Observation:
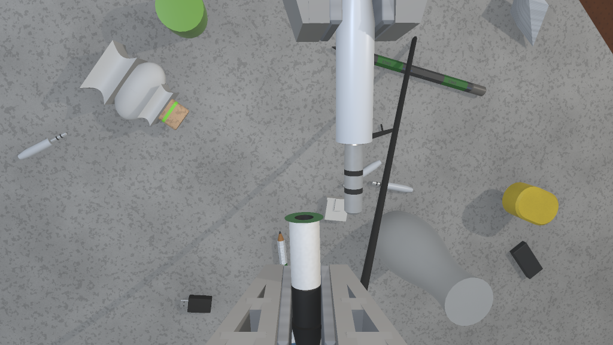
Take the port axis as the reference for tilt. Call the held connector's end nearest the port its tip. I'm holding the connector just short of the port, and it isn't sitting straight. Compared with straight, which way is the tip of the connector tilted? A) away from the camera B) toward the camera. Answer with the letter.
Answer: A
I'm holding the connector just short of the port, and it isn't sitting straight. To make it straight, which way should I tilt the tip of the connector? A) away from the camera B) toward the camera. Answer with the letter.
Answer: B
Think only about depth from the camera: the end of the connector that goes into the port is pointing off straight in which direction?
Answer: Away from the camera
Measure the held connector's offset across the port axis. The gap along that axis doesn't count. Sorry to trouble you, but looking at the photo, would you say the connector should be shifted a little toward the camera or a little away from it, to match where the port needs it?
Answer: away
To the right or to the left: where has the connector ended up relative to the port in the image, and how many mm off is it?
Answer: To the right, 10.0 mm
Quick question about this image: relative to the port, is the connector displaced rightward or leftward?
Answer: It's displaced rightward.
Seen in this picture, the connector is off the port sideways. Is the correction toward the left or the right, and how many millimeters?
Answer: Toward the left, 10.0 mm
